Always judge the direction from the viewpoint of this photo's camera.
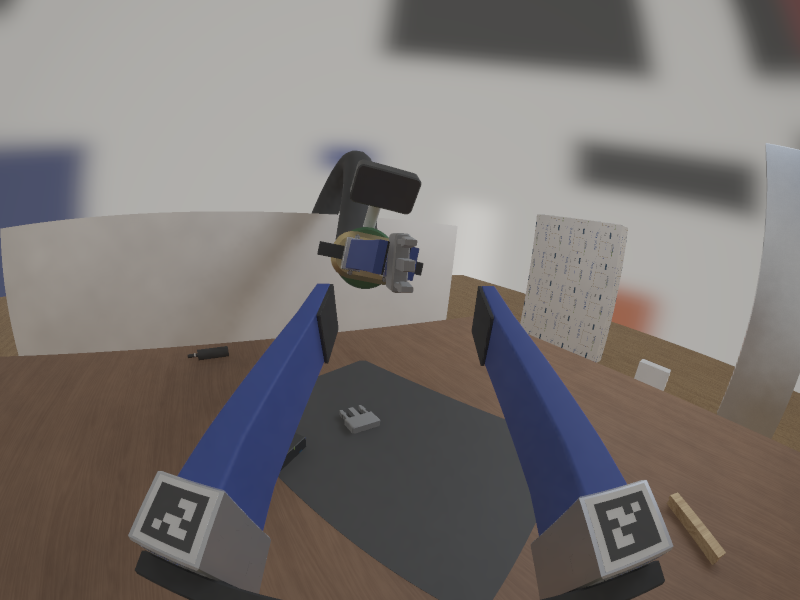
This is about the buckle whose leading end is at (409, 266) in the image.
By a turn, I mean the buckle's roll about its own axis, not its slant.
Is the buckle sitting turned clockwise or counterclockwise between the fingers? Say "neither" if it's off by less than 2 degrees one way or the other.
counterclockwise
